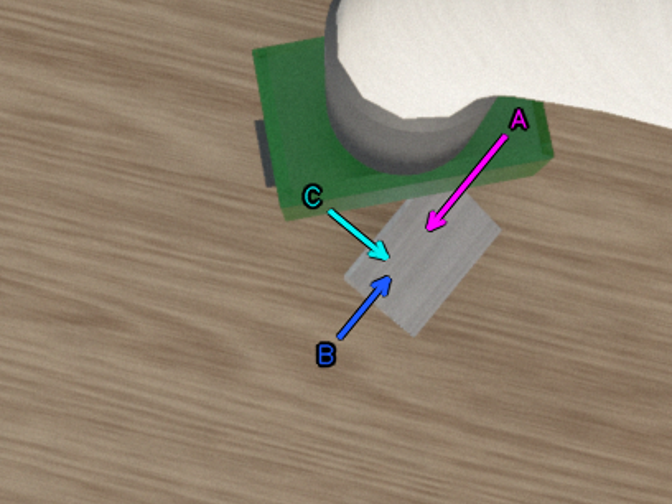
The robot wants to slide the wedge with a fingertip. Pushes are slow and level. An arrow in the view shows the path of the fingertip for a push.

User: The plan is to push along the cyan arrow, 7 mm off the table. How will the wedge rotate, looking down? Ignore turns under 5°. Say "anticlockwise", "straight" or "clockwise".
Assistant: anticlockwise
